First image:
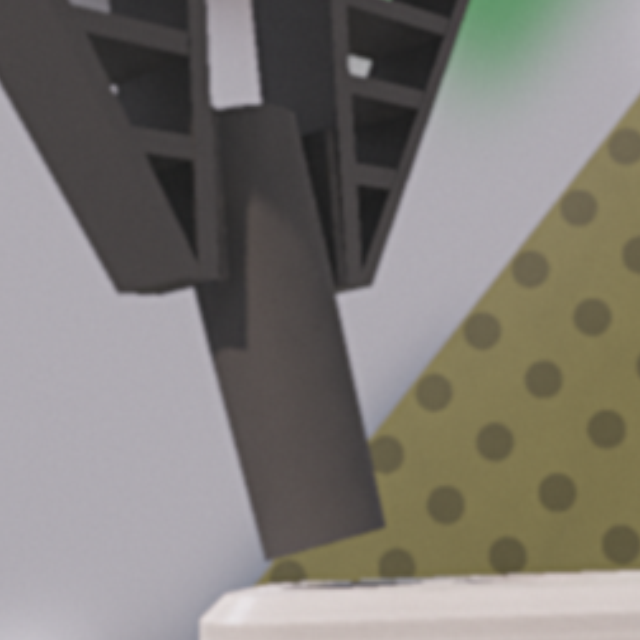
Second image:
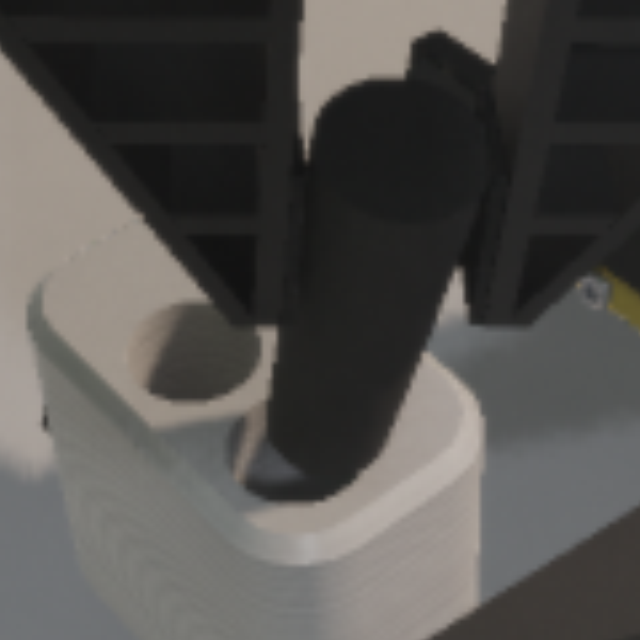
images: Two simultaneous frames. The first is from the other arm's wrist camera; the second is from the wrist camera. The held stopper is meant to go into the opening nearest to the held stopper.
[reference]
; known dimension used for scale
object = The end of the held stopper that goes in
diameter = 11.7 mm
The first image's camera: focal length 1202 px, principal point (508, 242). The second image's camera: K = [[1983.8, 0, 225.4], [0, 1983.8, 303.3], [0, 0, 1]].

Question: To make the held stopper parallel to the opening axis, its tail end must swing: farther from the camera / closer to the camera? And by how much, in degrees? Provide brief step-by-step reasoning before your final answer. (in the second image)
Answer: Tip at (327, 423)
30 mm back along its center line: (384, 212)
If it were straight, that would be at (312, 157)
The difference has a component of 51.5 px closer to the camera
At about 9.77 px/mm, that's 51.5 / 9.77 = 5.3 mm
Its tail end leans asin(5.3 / 30) = 10° that way, so its tip points farther from the camera
=> 10 deg farther
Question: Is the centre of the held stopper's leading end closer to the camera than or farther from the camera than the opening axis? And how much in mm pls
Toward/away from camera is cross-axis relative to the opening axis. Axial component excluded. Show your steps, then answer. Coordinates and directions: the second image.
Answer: The second image: tip at (327, 423), opening at (296, 447)
The first image: tip at (326, 544), opening at (352, 585)
Let g be the gap along the axis, d the offset away from the second image's camera, and s the offset to the right in the second image
s ≈ 2.7 mm
In the second image it looks 1.8 mm out along the axis: 0.63 g + 0.78 d - 0.01 s = 1.8
In the first image it looks 3.4 mm out along the axis: 1.0 g - 0.03 d - 0.03 s = 3.4
Solving: g = 3.5 mm, d = -0.5 mm
=> 0.5 mm closer
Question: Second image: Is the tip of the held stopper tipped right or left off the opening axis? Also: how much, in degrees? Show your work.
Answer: Tip at (327, 423)
30 mm back along its center line: (384, 212)
If it were straight, that would be at (312, 157)
The difference has a component of 67.2 px right
At about 14.12 px/mm, that's 67.2 / 14.12 = 4.8 mm
Its tail end leans asin(4.8 / 30) = 9° that way, so its tip points left
=> 9 deg left
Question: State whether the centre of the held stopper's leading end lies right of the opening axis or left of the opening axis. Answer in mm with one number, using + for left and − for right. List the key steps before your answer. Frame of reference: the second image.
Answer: Tip at (327, 423), opening at (296, 447)
Gap along the axis ≈ 3.5 mm
Pushed straight in, it lands at (328, 449)
Its miss has a component of 31.7 px right
Scale that way ≈ 11.89 px/mm
Offset = 31.7 / 11.89 = 2.7 mm
=> -2.7
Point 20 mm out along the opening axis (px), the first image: (351, 350)
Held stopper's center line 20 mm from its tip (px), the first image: (271, 317)
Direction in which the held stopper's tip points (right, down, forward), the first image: [0.27, 0.94, -0.20]
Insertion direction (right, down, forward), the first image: [0.03, 0.97, -0.23]
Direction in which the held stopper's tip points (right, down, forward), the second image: [-0.09, 0.54, 0.84]
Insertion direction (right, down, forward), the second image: [0.07, 0.68, 0.73]
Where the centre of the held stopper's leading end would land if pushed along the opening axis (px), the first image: (326, 587)
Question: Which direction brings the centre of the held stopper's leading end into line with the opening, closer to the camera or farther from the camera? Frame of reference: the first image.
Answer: Farther
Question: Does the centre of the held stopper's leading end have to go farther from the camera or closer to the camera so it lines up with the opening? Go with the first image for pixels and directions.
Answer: Farther
